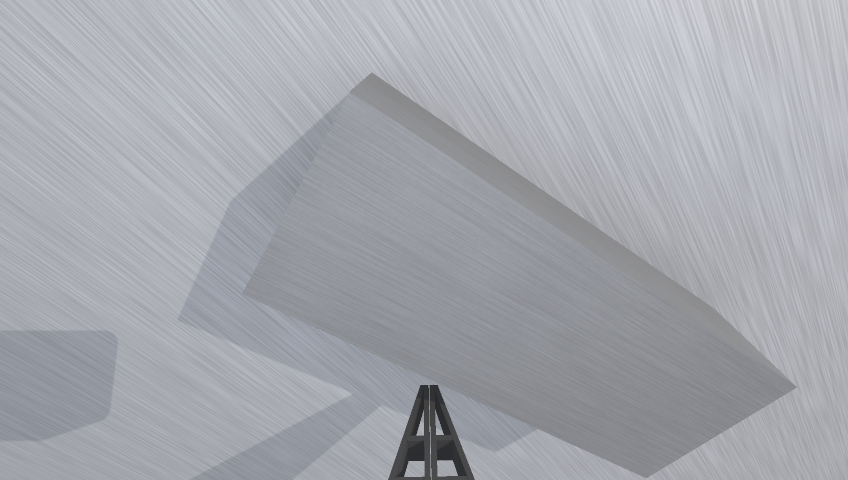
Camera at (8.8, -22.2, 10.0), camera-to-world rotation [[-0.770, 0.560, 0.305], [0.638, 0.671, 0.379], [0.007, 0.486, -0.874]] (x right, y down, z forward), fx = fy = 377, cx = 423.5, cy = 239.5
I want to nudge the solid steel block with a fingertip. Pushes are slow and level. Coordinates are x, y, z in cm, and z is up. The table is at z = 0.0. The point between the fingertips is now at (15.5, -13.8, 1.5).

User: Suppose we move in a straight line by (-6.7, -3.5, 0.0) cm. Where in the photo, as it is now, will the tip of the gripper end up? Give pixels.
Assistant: (549, 202)

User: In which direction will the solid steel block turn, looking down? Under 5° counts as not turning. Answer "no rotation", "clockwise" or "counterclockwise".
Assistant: clockwise

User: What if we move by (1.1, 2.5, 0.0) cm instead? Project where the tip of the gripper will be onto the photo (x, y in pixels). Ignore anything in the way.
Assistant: (449, 441)
